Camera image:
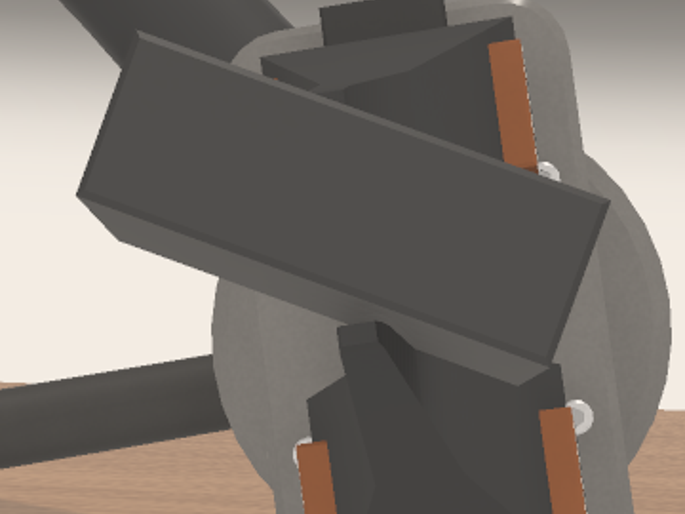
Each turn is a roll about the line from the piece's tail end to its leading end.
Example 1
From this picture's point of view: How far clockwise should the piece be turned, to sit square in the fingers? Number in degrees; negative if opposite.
-28

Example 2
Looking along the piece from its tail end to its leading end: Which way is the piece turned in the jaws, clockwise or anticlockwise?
Anticlockwise

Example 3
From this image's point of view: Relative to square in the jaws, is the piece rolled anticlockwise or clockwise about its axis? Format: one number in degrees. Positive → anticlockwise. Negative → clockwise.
-28

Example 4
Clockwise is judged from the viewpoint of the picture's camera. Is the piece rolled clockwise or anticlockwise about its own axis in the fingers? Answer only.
Clockwise
